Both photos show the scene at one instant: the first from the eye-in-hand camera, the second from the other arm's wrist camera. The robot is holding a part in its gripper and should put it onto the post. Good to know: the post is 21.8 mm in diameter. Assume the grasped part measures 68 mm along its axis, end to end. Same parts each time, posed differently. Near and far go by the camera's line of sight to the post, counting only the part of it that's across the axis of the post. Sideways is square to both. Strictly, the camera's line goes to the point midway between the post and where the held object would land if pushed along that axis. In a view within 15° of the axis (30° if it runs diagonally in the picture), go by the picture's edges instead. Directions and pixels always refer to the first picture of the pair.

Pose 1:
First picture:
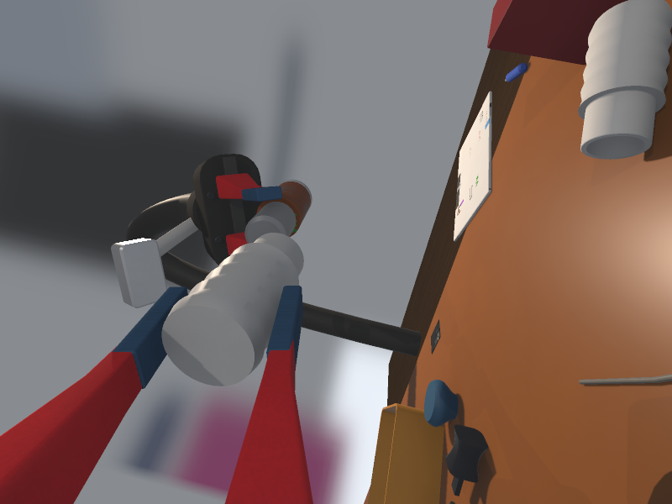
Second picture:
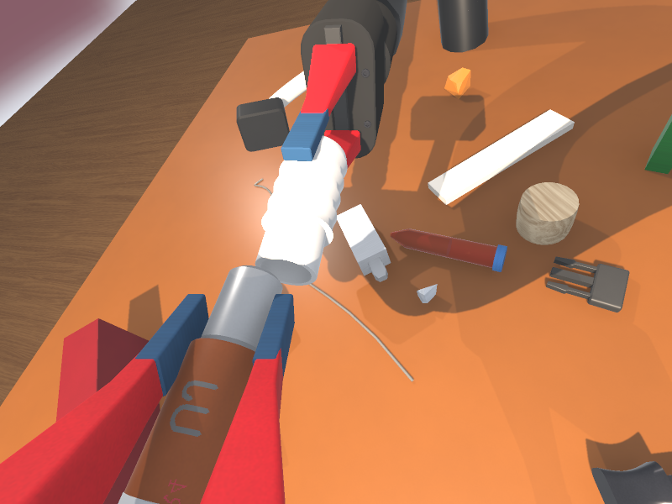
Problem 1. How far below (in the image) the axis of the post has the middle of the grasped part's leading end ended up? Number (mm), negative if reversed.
8

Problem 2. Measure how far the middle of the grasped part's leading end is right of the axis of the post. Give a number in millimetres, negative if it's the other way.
8

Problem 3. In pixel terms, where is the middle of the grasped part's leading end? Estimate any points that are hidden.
[277, 258]

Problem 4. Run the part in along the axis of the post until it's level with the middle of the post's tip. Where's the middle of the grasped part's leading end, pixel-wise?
[281, 251]

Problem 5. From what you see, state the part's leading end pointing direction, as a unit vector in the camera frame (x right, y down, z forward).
[0.16, -0.38, 0.91]

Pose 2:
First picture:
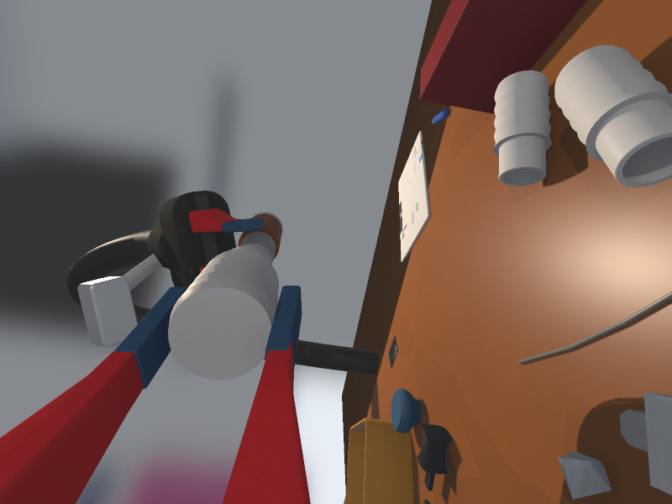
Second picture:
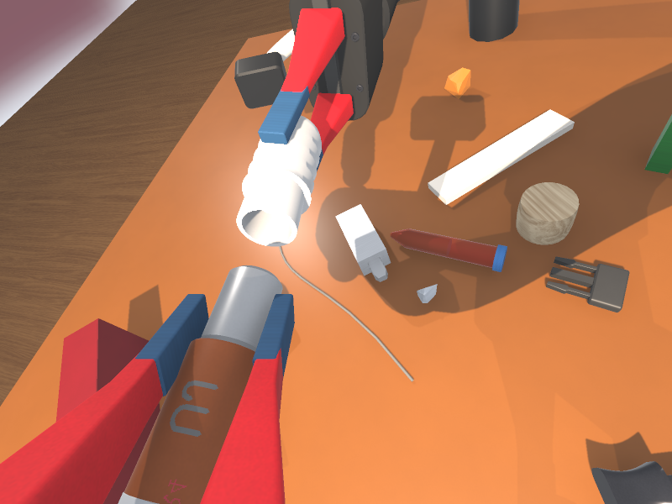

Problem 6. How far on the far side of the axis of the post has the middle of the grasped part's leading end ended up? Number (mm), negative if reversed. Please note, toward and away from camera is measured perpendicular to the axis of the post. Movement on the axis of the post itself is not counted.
-4

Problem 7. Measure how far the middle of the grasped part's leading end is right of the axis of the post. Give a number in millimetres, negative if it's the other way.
-2

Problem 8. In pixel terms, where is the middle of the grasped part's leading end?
[245, 272]

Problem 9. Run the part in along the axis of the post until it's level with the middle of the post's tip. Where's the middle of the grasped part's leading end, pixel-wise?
[252, 255]

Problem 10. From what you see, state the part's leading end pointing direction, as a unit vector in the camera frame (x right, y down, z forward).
[-0.15, -0.20, 0.97]

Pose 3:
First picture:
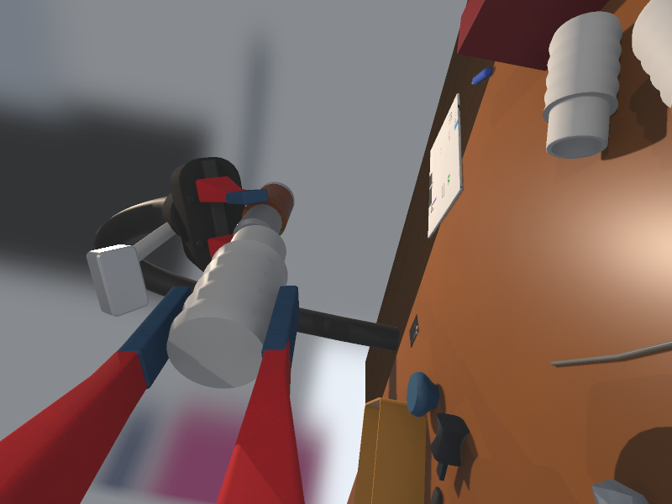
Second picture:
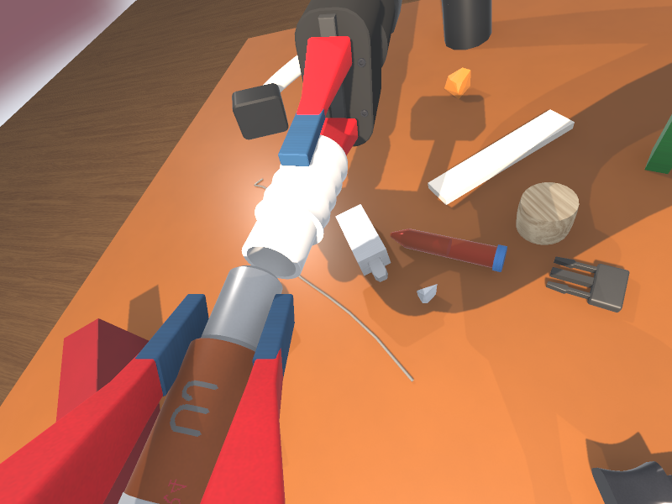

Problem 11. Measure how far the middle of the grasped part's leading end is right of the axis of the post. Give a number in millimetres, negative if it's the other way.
5

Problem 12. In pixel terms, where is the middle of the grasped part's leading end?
[258, 249]

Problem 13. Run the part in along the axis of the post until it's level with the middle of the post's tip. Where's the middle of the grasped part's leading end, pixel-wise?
[262, 241]

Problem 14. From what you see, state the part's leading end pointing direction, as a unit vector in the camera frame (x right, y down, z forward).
[-0.01, -0.47, 0.88]
